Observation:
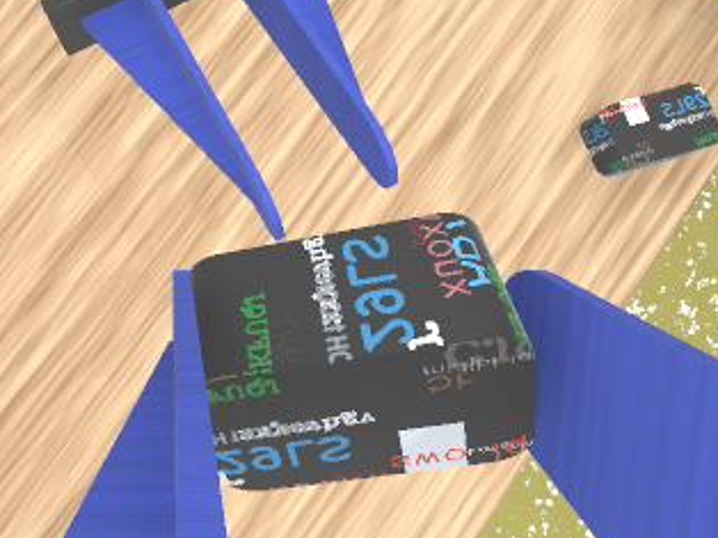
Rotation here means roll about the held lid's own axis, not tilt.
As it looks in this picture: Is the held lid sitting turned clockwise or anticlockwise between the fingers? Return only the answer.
Anticlockwise
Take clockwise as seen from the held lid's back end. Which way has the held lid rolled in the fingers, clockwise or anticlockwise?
Anticlockwise
